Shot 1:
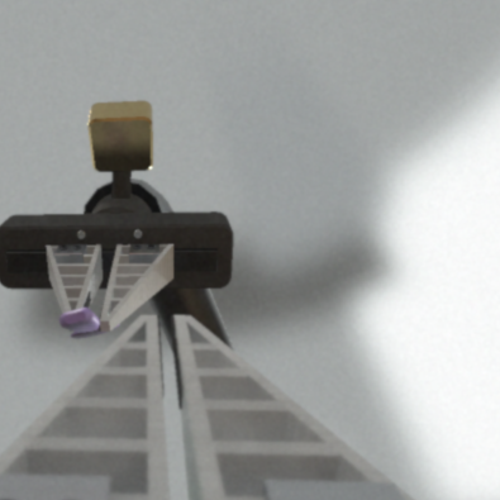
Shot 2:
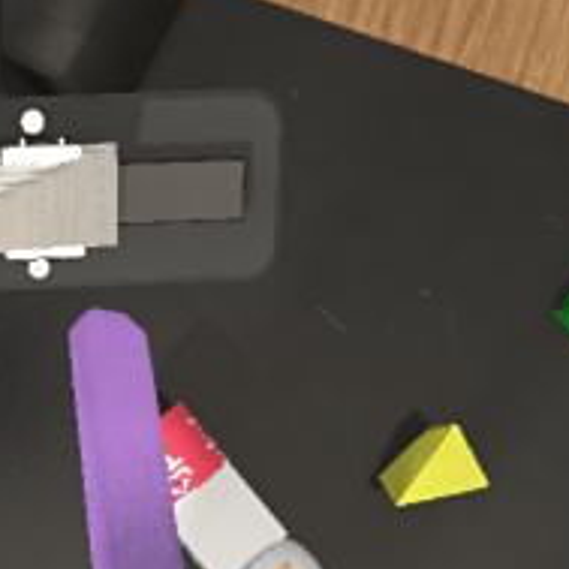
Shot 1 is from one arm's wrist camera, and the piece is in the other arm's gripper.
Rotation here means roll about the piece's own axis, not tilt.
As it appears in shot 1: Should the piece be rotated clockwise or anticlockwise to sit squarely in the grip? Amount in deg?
Clockwise, 15.9°
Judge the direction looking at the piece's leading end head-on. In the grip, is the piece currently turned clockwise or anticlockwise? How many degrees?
Anticlockwise, 15.9°
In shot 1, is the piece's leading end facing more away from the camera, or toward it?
Toward
